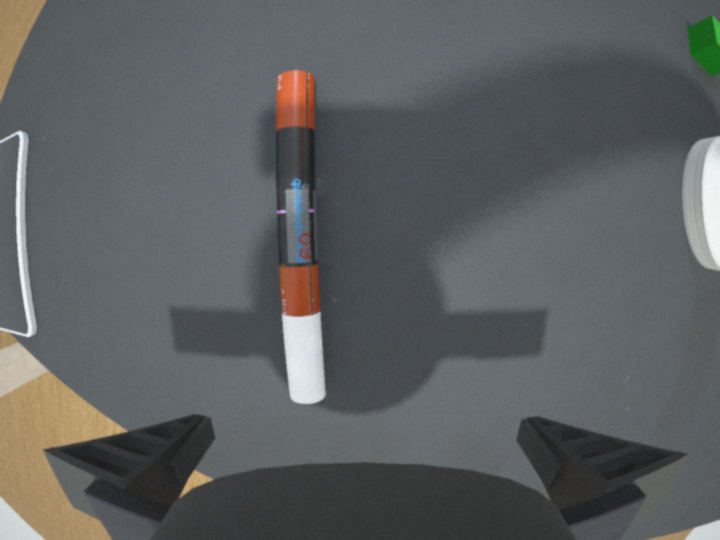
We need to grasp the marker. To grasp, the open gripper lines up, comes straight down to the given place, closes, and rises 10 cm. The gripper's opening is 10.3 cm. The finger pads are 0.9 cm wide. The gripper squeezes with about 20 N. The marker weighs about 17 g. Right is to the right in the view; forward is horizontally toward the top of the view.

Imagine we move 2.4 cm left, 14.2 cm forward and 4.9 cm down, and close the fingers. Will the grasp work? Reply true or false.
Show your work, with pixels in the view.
Open fingertips: (205, 68) and (428, 55)
Their height above the table: 0.6 cm
Way in: clear.
Between the pads: nothing. They close 0.8 cm to the side of it.
Answer: false

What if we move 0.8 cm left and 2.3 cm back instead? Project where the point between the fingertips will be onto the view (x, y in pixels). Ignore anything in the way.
(343, 487)
